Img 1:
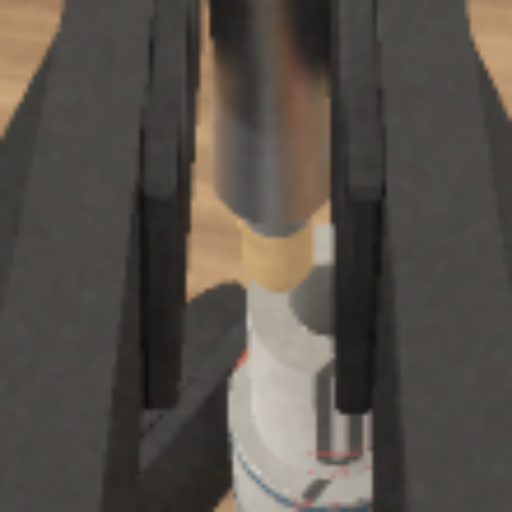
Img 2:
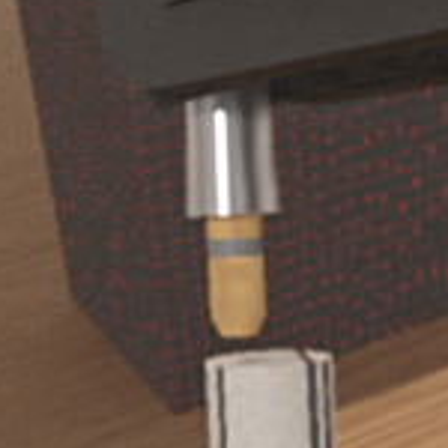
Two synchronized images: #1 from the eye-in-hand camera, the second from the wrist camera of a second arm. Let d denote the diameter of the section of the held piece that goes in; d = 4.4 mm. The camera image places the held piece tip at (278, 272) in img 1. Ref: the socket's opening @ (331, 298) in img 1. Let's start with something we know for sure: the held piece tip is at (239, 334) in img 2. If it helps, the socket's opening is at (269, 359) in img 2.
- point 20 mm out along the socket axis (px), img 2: (258, 119)
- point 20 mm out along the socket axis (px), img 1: (329, 81)
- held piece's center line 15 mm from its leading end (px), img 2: (230, 150)
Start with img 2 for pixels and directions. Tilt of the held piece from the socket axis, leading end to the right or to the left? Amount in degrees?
0.0°
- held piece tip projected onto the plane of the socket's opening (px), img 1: (279, 296)
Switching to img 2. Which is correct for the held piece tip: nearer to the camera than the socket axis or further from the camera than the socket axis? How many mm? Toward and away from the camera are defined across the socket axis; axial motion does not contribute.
nearer, 2.2 mm
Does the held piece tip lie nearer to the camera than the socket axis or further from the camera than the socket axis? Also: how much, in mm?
nearer, 2.2 mm
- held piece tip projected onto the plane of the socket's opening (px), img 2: (240, 363)
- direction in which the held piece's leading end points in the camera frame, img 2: [0.05, 1.00, 0.04]
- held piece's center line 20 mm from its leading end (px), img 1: (271, 50)
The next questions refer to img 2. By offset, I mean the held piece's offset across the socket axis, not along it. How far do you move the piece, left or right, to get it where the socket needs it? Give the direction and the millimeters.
2.4 mm right
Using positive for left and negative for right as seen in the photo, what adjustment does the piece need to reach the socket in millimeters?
-2.4 mm
